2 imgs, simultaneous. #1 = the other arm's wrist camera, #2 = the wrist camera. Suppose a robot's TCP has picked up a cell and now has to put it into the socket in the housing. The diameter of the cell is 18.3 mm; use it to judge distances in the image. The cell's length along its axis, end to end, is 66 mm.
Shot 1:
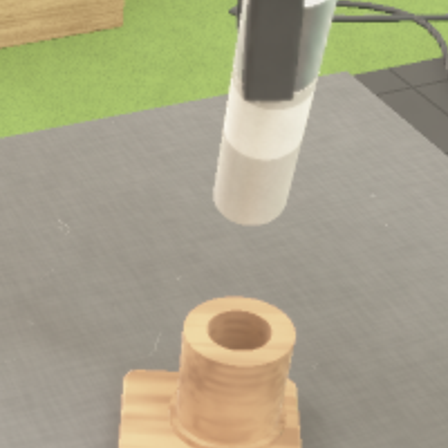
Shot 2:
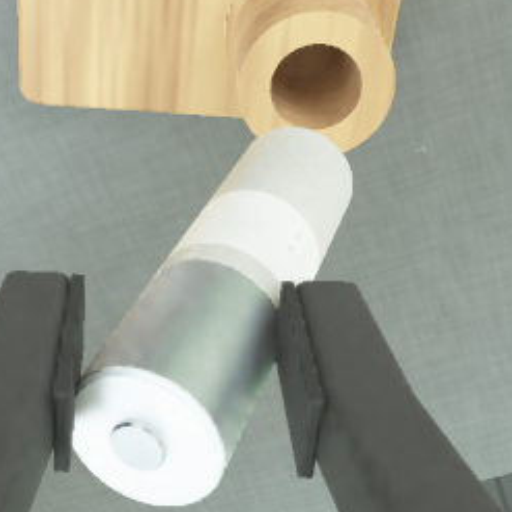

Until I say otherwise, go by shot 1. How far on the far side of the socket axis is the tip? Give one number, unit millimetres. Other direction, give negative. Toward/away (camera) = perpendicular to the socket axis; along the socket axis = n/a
-8.8
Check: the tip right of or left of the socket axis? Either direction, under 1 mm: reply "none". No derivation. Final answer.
Left
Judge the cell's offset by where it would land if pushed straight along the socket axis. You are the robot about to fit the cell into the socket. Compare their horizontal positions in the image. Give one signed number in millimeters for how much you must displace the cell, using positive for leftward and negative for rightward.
-2.2 mm
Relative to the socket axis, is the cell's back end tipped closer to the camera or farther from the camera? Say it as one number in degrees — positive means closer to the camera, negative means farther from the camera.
19
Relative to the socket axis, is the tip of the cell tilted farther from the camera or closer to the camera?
Farther
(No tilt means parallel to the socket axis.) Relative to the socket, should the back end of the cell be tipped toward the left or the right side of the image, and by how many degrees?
Toward the left side, 3 degrees
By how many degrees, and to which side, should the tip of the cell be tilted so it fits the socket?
3° to the right
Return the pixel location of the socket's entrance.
[239, 330]
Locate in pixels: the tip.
[249, 196]
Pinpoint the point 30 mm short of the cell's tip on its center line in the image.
[268, 106]
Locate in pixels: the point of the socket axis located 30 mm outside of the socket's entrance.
[252, 239]
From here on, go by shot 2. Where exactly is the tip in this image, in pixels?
[296, 178]
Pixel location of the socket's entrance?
[316, 87]
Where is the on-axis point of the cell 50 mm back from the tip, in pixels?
[190, 358]
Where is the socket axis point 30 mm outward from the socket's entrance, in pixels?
[333, 151]
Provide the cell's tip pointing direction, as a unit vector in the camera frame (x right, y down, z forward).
[0.36, -0.46, 0.81]
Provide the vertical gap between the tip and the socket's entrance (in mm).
47.6 mm
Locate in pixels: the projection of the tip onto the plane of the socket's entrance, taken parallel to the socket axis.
[276, 70]
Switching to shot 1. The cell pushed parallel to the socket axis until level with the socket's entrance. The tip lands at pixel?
[228, 348]
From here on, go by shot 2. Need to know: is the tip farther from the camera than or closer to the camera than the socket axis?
Closer
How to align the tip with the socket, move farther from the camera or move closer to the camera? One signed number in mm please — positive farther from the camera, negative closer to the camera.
5.8
